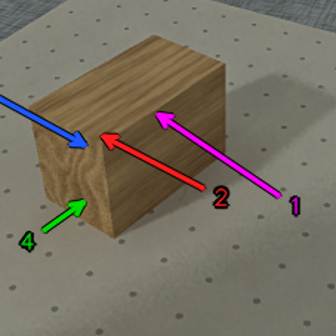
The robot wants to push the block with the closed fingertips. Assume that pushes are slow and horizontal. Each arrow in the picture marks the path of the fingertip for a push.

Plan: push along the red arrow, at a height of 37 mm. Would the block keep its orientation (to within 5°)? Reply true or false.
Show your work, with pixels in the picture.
The push goes from (202, 188) to (103, 136).
In the picture, it goes mostly left.
The center of mass is at (134, 131). Projected to the push's height, it's at (132, 109).
The push's line passes below the center of mass.
Pushing left, below the center of mass, turns it clockwise.
Answer: false
